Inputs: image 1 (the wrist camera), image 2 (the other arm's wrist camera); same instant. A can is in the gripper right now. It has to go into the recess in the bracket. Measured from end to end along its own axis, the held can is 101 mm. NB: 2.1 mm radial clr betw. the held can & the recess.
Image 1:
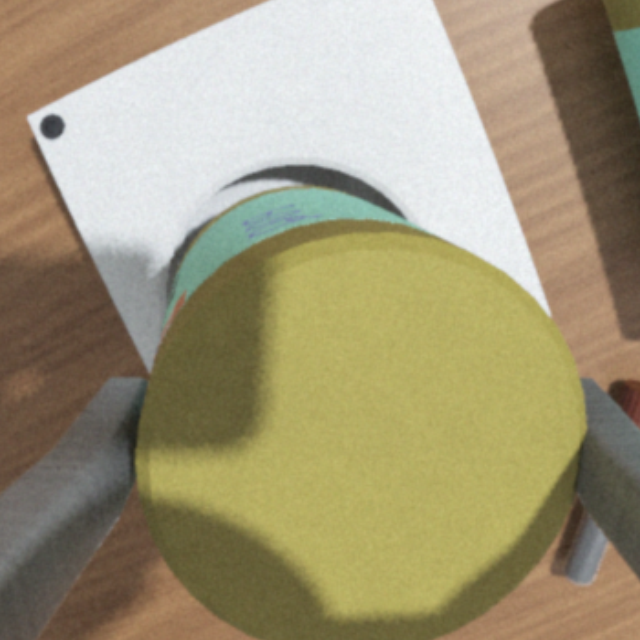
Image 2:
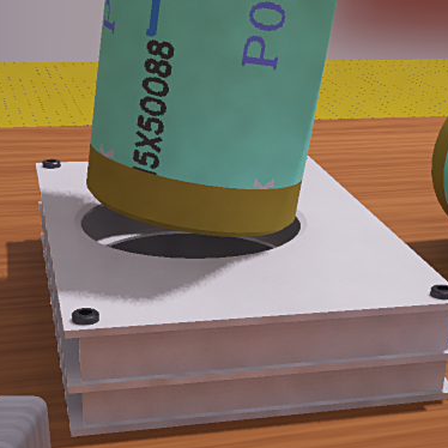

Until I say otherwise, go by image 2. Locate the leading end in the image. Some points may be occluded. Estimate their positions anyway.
[191, 203]

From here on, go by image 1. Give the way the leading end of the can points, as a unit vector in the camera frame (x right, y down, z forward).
[-0.14, -0.25, 0.96]

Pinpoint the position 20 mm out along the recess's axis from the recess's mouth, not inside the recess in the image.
[295, 320]

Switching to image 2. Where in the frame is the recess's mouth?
[192, 218]

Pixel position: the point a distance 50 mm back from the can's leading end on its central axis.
[215, 41]

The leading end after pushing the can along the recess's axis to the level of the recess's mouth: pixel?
[191, 220]

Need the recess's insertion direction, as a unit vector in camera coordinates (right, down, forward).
[-0.05, 0.90, 0.44]

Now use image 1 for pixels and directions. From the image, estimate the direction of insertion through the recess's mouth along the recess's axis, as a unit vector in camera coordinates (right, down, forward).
[0.00, -0.31, 0.95]

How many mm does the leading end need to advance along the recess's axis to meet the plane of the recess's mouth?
6 mm

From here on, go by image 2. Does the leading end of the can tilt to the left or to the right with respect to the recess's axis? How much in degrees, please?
left, 8°

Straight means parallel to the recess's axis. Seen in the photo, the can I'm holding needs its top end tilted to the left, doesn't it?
Yes

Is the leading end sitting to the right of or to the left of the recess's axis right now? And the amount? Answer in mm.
0 mm

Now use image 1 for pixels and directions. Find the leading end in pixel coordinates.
[299, 314]

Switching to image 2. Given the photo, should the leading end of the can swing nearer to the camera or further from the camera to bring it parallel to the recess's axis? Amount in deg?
further, 2°

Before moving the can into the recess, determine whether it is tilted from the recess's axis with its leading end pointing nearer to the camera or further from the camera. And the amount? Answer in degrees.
nearer, 2°

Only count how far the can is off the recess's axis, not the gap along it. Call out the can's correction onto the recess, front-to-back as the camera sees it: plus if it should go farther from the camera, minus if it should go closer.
+3 mm

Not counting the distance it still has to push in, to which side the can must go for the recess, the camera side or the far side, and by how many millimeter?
To the far side, 3 mm.

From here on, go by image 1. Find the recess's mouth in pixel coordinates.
[298, 299]

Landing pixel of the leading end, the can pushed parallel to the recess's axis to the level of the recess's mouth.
[300, 308]

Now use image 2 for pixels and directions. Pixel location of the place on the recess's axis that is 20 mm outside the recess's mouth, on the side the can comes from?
[192, 156]
